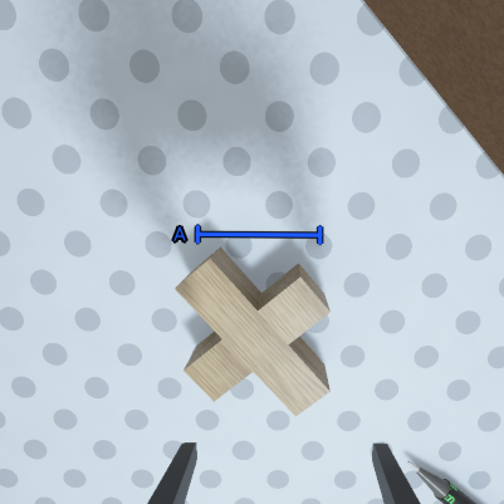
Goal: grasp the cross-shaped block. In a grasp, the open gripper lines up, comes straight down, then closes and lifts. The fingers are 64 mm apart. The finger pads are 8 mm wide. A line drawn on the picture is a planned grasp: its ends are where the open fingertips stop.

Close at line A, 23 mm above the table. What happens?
The fingers miss it, and close on air.
